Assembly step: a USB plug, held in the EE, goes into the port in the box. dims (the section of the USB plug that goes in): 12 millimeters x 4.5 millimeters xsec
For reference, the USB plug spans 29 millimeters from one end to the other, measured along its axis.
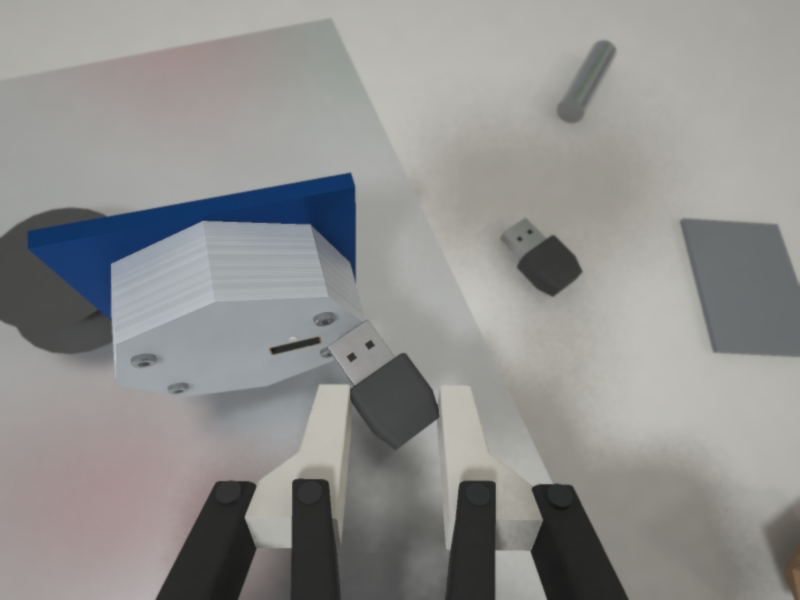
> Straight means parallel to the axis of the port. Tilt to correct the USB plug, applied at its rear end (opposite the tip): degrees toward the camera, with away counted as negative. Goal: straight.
6°
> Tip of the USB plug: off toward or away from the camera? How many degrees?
Toward, 6°
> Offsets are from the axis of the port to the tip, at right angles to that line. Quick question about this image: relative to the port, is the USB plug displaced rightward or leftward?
It's displaced rightward.
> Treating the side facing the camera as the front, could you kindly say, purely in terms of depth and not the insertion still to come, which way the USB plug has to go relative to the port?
Toward the back
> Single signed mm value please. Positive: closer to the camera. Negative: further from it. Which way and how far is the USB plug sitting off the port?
7.5
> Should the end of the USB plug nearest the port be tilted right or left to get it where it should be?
right
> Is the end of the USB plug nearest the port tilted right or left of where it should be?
left
